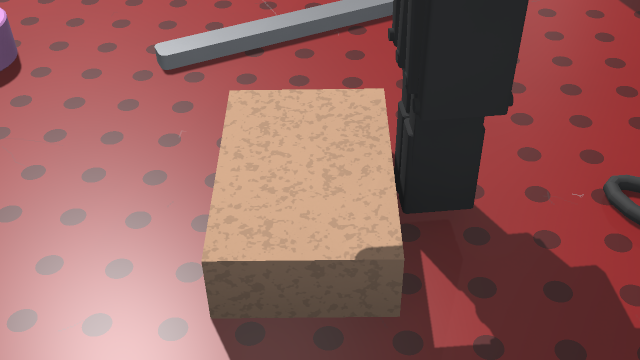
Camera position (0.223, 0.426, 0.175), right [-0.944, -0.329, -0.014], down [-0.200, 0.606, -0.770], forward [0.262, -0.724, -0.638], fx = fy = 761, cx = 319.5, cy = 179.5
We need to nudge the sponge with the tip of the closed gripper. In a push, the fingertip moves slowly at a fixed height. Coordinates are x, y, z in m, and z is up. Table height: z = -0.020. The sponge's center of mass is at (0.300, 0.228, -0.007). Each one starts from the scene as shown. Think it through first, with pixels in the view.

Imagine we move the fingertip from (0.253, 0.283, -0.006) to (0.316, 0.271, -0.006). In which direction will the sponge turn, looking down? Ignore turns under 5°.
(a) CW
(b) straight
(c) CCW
Center of mass: (305, 191)
Path: (389, 334) to (215, 258)
Looking along the push, its line passes 0.045 m left of the center of mass.
Pushing on the left turns it clockwise.
Answer: a

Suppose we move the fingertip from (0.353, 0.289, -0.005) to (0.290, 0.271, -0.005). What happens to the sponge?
Center of mass: (305, 191)
Path: (88, 269) to (290, 276)
Looking along the push, its line passes 0.044 m right of the center of mass.
Pushing on the right turns it counterclockwise.
Answer: It slides, and turns counterclockwise by about 30° (seen from above).
